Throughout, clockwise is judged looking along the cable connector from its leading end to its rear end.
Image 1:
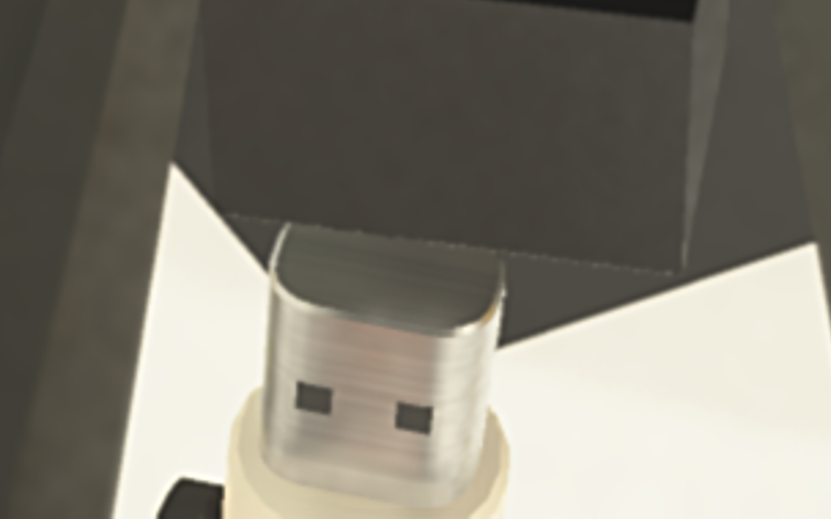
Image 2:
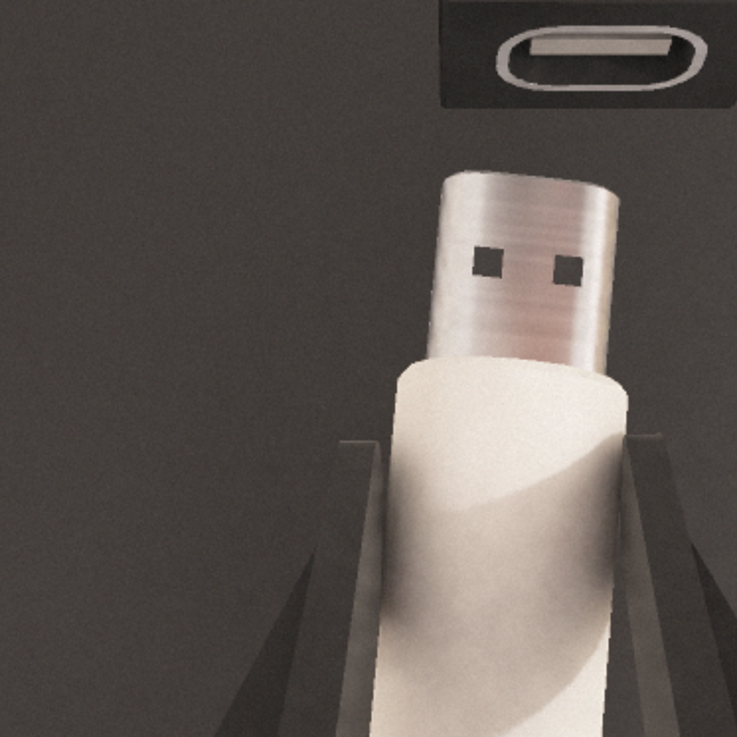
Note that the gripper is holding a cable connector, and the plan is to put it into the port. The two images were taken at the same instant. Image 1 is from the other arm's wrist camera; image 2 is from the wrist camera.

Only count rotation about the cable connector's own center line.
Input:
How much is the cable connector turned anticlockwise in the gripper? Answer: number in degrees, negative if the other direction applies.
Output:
+5
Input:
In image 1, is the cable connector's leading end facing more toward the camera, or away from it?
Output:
toward
